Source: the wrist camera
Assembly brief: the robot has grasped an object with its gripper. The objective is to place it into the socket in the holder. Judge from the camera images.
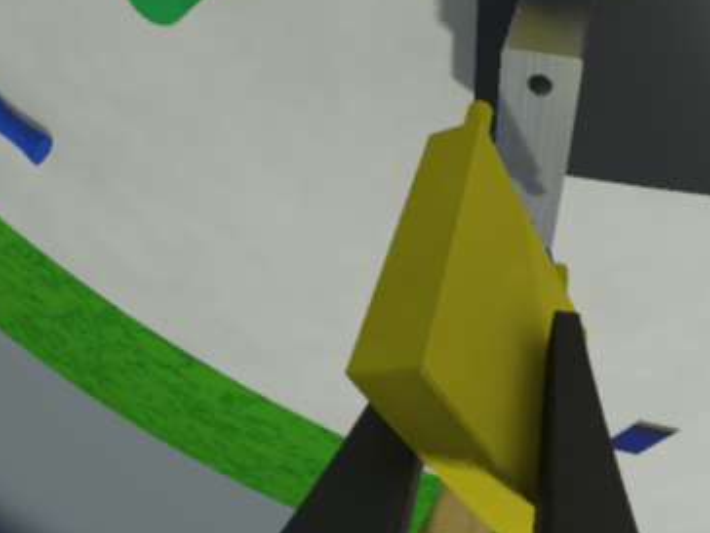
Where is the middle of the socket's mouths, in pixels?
(530, 161)
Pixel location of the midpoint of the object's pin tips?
(522, 196)
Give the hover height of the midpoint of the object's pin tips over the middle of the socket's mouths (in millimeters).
11.9 mm
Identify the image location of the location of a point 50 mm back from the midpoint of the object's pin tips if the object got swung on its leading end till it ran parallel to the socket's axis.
(451, 464)
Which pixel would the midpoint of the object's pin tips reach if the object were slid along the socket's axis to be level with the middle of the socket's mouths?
(532, 150)
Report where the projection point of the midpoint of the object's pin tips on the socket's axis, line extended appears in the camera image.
(519, 207)
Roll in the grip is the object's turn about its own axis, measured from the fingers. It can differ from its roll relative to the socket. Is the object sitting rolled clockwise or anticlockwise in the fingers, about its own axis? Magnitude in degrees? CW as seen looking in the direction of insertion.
anticlockwise, 27°
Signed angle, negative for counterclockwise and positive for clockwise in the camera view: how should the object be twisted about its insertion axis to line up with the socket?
27°
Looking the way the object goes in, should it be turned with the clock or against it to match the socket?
With it
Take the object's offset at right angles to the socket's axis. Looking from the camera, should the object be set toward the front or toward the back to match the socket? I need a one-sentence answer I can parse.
It should be set toward the back.
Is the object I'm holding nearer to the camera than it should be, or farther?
It's nearer than it should be.
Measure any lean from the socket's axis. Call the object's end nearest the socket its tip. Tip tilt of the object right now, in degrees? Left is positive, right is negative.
+4°
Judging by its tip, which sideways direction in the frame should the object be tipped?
Right
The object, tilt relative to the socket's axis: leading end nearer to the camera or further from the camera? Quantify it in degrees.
further, 10°
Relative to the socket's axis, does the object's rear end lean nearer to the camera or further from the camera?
nearer
